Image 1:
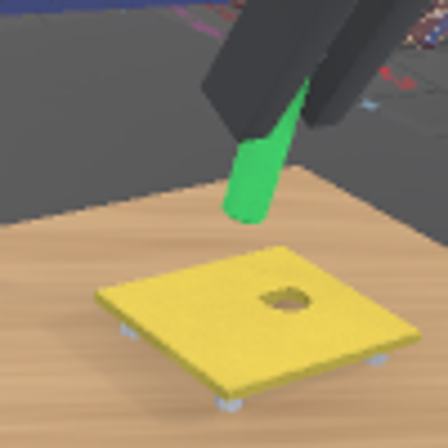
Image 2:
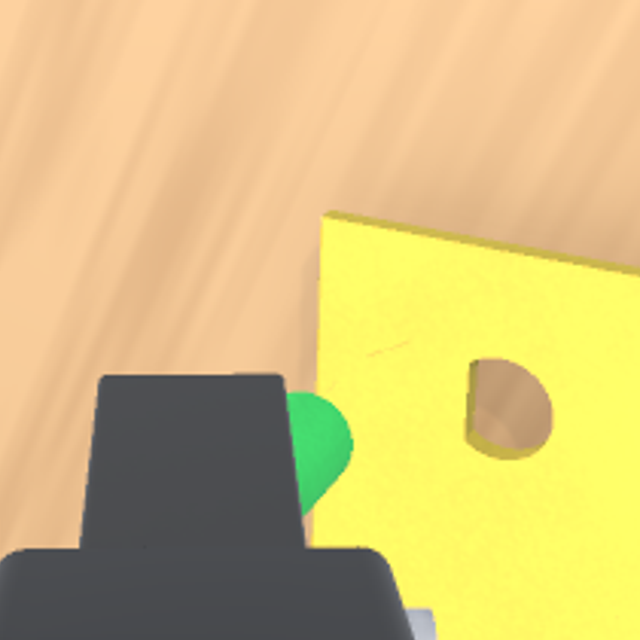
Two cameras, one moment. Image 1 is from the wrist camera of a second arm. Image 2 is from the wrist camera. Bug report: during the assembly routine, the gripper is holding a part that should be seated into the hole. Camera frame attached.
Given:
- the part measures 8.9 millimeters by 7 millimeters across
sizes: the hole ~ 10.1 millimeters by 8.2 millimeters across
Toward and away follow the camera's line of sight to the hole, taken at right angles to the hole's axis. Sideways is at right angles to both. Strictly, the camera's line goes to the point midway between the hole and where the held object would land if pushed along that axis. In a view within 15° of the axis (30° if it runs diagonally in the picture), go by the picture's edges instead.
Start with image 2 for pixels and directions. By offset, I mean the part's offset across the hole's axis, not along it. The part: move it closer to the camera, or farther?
Closer
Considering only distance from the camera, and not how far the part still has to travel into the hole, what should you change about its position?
Move it closer to the camera
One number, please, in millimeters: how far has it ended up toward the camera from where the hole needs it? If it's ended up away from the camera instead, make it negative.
-9 mm
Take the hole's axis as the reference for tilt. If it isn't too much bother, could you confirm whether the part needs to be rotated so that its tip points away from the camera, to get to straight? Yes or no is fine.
No
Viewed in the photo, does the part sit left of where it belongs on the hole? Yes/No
Yes
